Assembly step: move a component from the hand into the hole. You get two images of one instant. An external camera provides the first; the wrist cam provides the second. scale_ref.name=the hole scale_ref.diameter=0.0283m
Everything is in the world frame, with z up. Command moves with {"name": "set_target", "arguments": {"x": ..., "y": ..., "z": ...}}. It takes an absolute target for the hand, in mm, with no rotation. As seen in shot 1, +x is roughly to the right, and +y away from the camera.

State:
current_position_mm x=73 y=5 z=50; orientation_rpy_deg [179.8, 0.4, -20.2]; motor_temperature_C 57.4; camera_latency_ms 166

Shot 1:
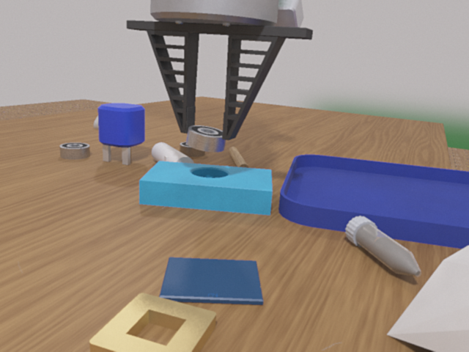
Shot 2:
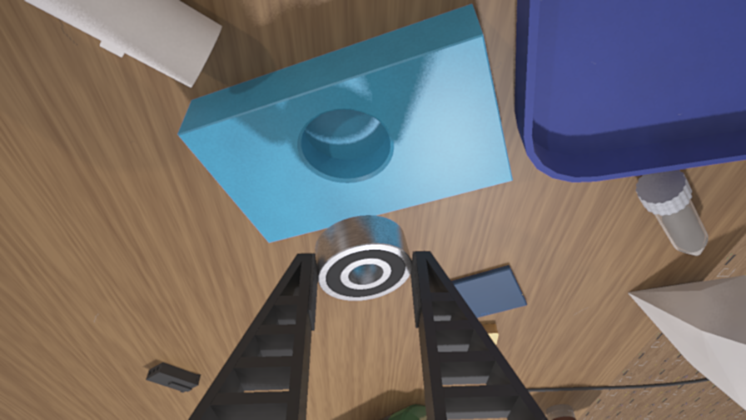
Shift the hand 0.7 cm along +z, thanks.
{"name": "set_target", "arguments": {"x": 73, "y": 5, "z": 57}}
